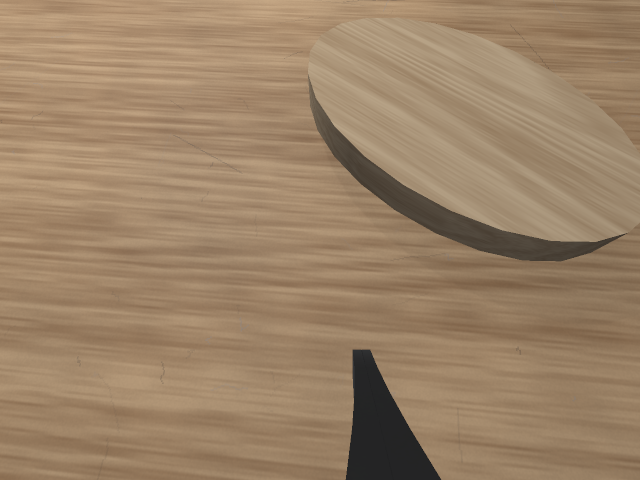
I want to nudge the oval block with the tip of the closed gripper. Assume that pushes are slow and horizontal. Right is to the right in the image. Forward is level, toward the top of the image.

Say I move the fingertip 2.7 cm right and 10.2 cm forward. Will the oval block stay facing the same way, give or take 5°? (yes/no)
no

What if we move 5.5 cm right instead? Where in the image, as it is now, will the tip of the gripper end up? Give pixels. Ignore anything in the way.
(530, 359)

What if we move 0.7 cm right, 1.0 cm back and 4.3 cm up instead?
(413, 393)

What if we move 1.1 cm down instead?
(358, 362)

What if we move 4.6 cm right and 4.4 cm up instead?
(596, 342)
